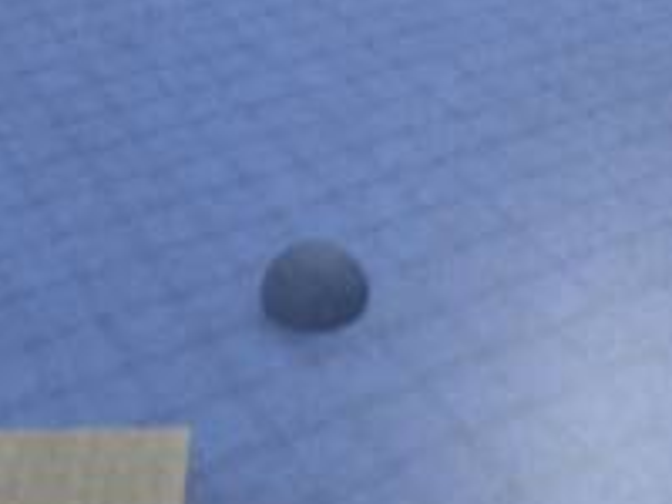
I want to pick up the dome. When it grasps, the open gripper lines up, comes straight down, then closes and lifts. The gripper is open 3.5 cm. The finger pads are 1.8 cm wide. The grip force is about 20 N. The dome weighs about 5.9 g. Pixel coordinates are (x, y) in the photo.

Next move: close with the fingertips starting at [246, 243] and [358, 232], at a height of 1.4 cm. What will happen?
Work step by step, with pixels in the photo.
Way in: clear.
The fingers overlap it by 0.3 cm from their tips.
They meet a corner or a slope.
That's too steep for friction to hold.
Answer: It slips out of the fingers as they lift.
